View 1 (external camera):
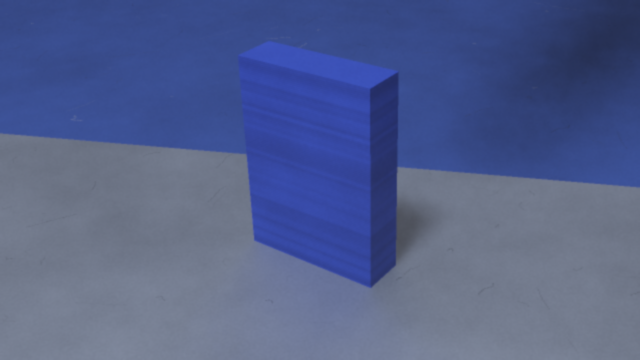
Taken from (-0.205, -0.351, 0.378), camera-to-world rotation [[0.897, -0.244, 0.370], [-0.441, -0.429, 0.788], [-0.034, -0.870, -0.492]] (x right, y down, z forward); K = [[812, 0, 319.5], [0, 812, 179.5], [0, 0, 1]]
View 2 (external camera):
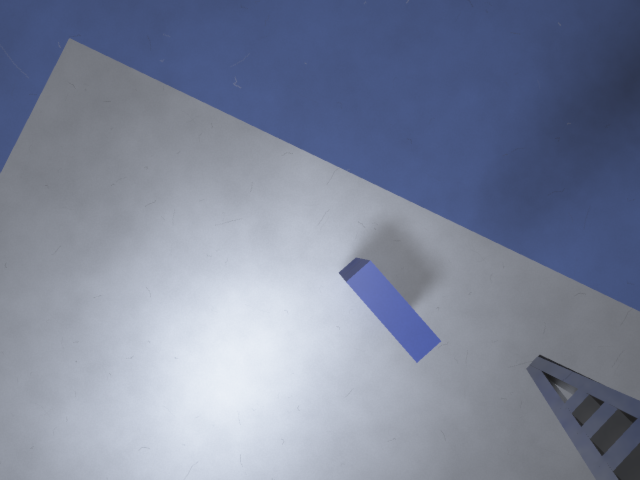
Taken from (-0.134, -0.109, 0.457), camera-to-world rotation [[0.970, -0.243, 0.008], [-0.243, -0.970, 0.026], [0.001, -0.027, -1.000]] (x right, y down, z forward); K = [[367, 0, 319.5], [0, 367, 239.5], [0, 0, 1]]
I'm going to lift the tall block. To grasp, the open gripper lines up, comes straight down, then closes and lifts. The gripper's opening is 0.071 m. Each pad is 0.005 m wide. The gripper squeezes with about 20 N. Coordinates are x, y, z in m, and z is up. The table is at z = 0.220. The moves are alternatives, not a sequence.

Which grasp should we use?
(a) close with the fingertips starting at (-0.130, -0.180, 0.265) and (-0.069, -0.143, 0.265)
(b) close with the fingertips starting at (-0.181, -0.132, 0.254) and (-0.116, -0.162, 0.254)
(a)

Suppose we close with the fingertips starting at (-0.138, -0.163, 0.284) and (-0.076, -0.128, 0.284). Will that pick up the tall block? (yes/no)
yes

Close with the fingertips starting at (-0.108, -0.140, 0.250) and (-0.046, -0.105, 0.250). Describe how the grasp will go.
A finger hits the tall block on the way in.
